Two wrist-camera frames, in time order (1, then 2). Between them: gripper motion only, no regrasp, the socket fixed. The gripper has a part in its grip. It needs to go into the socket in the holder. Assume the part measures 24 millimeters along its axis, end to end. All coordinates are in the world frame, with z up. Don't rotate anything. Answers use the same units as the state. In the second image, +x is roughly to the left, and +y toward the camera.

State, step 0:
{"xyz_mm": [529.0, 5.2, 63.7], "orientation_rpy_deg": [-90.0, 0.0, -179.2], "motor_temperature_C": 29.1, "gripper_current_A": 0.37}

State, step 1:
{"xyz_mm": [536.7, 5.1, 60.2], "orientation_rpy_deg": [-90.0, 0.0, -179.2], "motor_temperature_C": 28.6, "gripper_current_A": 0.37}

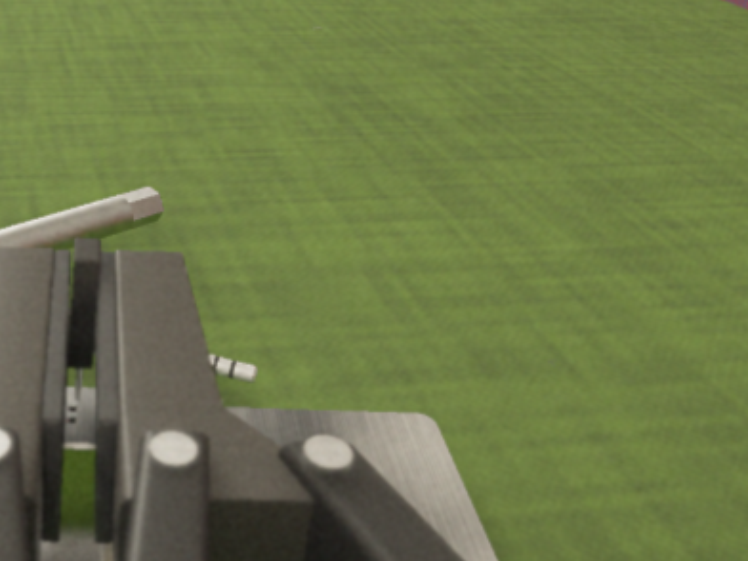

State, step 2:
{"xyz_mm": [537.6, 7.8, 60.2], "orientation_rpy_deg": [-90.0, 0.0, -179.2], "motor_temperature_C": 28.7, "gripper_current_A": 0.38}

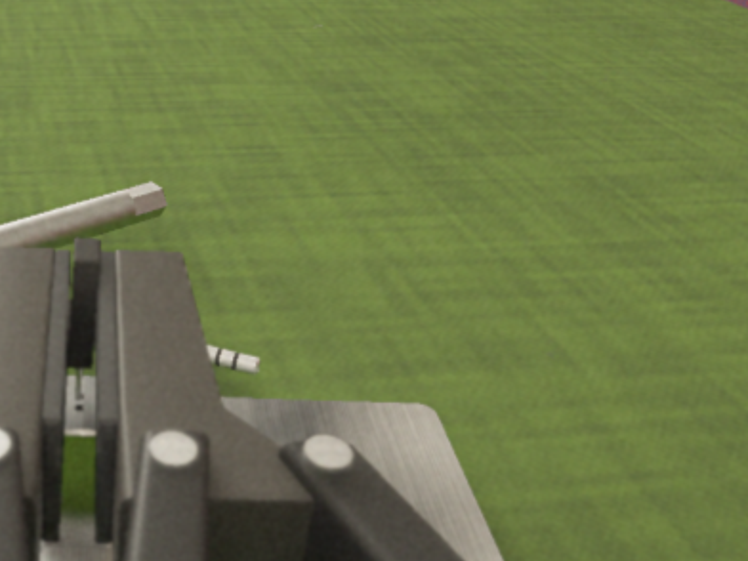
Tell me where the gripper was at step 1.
[536.7, 5.1, 60.2]
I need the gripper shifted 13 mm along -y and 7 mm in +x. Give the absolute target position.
[544.6, -5.2, 60.2]
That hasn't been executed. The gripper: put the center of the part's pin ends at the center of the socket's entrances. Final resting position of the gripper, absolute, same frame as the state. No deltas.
[537.3, 8.5, 59.1]
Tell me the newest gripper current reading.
0.38 A
